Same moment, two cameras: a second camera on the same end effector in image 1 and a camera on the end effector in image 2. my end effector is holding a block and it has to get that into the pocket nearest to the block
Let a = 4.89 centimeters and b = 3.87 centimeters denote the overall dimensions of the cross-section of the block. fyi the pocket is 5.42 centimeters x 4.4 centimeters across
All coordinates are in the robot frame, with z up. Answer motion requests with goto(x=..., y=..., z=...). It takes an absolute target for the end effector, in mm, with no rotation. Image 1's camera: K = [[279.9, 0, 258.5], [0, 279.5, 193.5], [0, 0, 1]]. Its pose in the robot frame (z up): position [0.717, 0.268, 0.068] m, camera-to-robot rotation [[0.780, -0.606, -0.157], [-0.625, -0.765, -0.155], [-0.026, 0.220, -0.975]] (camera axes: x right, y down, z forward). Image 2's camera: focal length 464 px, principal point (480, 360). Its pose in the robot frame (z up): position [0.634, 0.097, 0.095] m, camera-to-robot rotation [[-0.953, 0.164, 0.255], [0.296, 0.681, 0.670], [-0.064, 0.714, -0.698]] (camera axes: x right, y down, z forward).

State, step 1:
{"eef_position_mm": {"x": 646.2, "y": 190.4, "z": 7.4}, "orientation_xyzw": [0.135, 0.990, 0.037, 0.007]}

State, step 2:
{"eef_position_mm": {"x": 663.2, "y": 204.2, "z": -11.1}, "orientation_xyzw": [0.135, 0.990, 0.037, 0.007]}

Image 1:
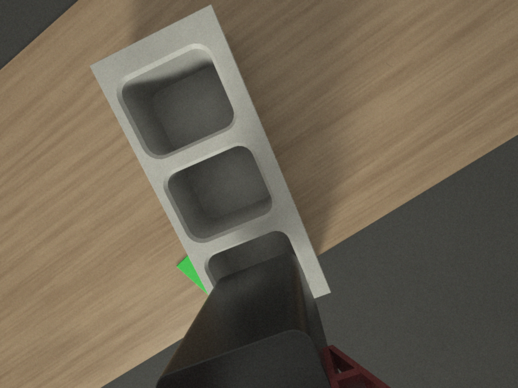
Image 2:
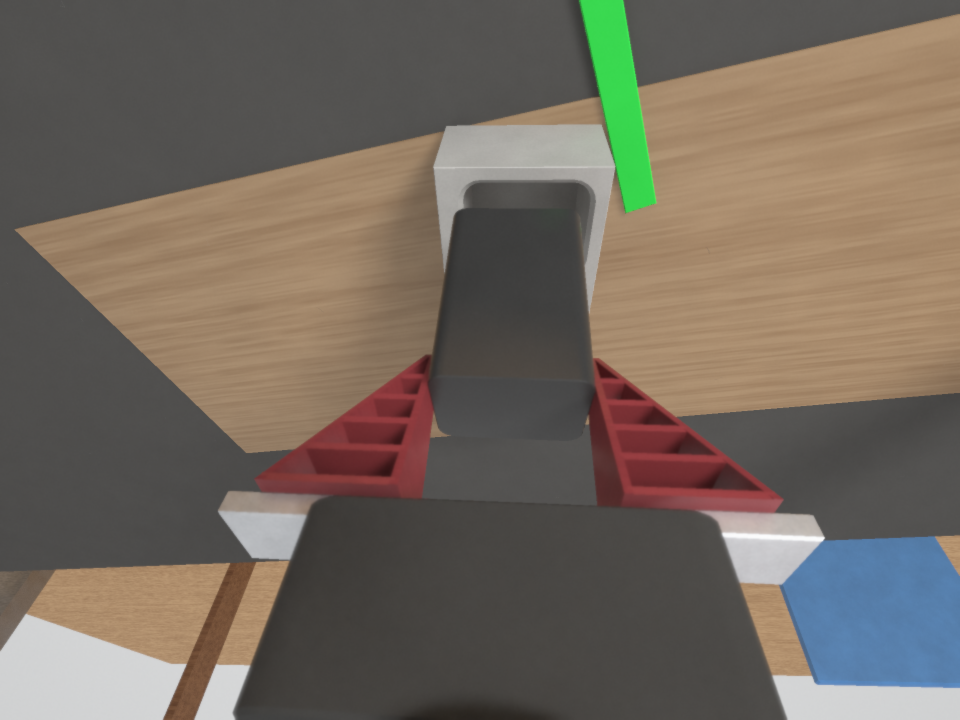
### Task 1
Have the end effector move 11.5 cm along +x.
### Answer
goto(x=778.2, y=204.2, z=-11.1)
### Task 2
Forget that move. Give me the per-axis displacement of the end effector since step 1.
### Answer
{"x": 17.0, "y": 13.8, "z": -18.5}
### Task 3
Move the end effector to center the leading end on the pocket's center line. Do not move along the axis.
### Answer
goto(x=660.5, y=209.8, z=-11.1)
